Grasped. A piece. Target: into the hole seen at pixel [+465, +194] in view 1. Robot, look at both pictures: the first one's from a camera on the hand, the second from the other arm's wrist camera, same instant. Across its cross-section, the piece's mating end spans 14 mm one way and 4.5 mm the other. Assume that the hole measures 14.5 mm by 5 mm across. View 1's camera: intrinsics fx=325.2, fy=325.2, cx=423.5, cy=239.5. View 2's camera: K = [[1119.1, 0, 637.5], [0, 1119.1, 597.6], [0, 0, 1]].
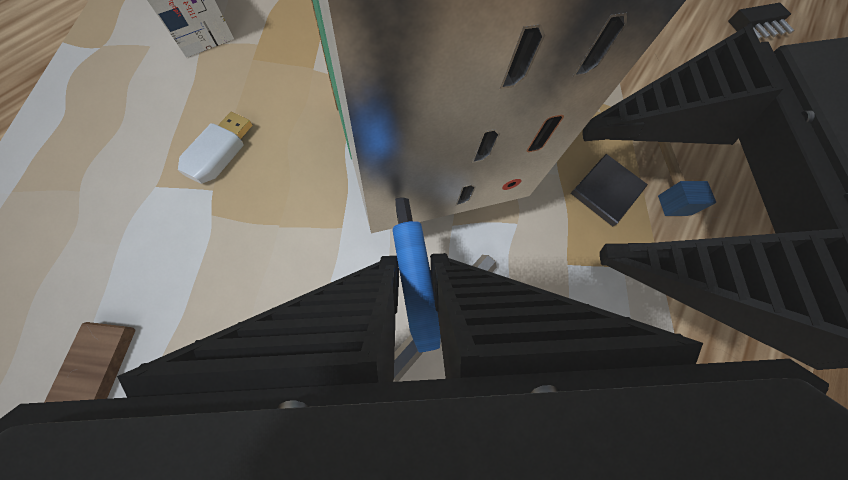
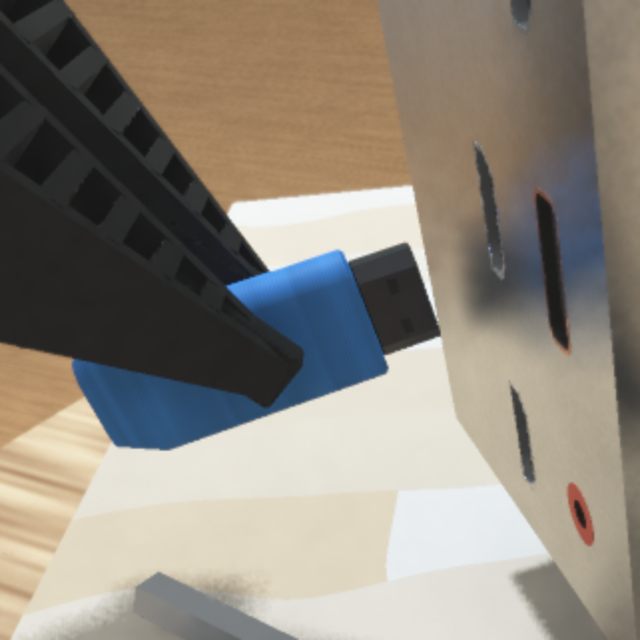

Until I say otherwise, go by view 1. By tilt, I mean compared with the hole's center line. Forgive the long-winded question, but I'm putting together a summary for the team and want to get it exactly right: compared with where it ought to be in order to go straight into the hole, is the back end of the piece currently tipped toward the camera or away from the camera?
Away

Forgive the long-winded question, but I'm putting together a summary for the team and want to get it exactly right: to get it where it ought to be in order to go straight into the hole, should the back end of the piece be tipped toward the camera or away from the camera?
Toward

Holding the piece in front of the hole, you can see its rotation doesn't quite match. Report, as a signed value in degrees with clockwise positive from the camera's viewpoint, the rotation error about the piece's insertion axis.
-3 degrees

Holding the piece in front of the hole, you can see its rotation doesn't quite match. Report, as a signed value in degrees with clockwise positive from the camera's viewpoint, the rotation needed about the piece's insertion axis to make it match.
+3 degrees

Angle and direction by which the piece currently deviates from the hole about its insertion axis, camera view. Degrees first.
3° counterclockwise

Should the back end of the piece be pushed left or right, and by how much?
Right, 7°

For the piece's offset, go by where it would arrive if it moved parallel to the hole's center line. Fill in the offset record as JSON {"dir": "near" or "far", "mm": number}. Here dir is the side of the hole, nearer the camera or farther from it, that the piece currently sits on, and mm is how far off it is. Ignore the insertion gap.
{"dir": "near", "mm": 18.4}

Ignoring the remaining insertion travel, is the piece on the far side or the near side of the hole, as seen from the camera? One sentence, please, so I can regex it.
It is on the near side.

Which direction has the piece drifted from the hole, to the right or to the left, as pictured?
It has drifted to the left.

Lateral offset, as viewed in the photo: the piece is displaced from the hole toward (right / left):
Left

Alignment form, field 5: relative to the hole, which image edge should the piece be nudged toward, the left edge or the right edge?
Right edge
